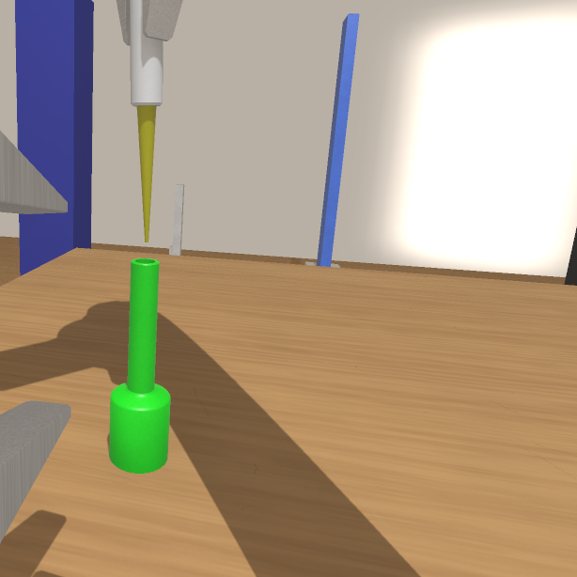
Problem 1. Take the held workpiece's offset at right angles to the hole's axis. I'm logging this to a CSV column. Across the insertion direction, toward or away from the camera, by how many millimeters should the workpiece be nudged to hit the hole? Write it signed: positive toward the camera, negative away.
6.3

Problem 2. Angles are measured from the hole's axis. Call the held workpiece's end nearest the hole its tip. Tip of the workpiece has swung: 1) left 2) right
2

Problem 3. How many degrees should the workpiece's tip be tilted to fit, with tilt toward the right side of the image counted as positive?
-2°

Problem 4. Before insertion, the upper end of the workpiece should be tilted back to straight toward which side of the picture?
Right

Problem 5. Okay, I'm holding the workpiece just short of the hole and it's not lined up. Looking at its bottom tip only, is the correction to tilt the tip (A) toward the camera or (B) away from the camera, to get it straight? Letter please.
A

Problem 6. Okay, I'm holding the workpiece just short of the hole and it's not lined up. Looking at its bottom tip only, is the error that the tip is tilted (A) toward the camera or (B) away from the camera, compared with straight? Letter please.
B

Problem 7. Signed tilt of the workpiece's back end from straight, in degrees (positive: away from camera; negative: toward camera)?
-3°
